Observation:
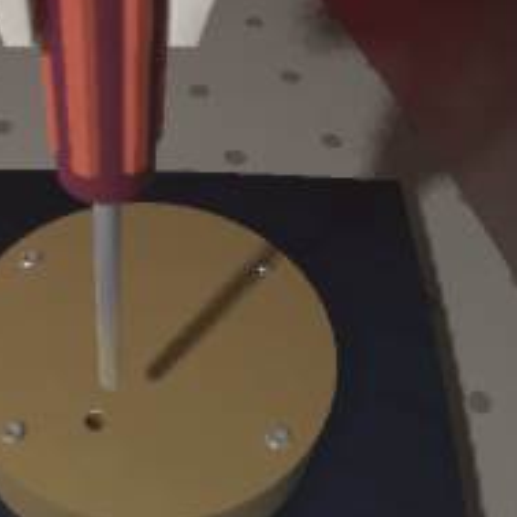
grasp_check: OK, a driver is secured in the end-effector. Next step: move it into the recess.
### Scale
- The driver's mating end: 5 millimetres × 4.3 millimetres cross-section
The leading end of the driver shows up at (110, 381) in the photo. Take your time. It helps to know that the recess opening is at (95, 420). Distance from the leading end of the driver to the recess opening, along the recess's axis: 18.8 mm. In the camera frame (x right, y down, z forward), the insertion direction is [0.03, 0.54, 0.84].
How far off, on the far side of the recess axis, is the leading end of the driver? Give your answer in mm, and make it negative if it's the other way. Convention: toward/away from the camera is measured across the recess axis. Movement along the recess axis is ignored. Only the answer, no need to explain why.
-0.3
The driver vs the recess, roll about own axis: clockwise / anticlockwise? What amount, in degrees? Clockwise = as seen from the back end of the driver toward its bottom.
Can't tell exactly from this view: probably between 17° clockwise and 20° anticlockwise. A closer look or another angle would help.
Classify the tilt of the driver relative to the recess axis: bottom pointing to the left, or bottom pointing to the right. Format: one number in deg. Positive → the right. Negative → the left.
0
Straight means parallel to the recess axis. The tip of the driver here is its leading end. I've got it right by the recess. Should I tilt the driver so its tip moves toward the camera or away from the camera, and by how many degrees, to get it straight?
Tip toward the camera, 4°
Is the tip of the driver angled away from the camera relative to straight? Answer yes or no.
yes
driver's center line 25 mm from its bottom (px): (109, 325)
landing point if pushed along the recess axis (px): (111, 421)
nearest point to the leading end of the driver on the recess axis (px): (93, 380)
